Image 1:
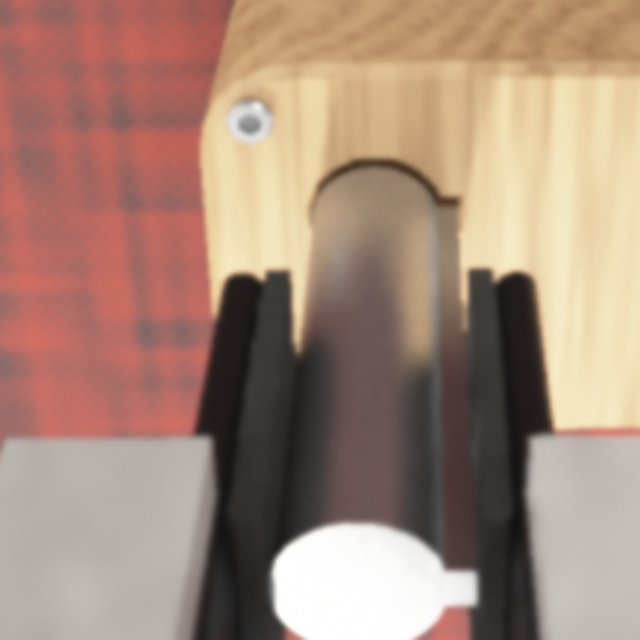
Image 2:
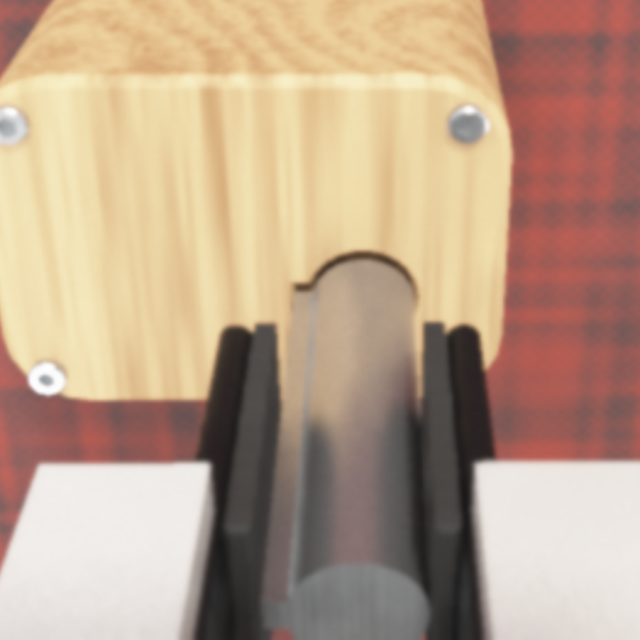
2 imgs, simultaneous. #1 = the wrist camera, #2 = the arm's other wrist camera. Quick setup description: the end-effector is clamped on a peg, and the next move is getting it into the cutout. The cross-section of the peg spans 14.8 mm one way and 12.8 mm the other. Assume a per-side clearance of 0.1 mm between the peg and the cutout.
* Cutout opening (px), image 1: (375, 214)
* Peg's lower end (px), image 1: (375, 220)
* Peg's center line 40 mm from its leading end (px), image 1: (361, 543)
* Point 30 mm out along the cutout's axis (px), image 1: (366, 433)
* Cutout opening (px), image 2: (363, 297)
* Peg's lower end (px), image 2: (363, 303)
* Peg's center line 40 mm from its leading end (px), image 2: (358, 576)
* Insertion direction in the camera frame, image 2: [-0.01, -0.42, 0.91]
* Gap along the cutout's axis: 1.1 mm
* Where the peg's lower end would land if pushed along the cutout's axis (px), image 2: (363, 297)
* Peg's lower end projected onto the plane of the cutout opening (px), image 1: (375, 213)
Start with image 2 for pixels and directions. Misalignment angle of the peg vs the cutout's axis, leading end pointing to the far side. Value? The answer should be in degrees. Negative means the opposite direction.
0
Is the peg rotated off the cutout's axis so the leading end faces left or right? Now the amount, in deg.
0 degrees
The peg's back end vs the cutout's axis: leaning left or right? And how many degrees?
0 degrees
